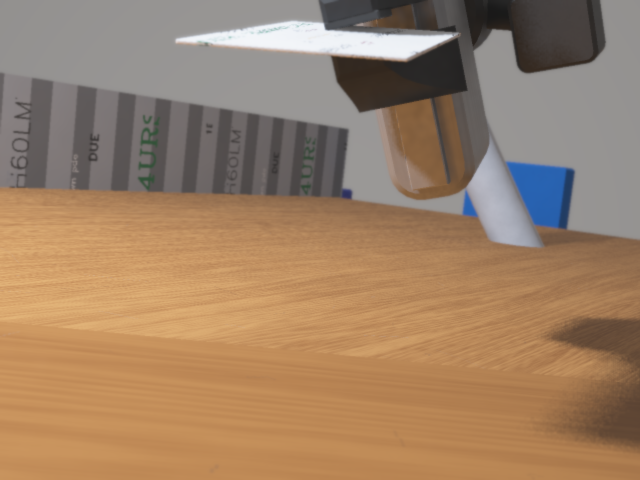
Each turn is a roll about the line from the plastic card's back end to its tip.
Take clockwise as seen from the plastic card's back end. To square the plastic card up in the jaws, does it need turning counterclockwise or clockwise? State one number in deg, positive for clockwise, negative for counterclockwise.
+16
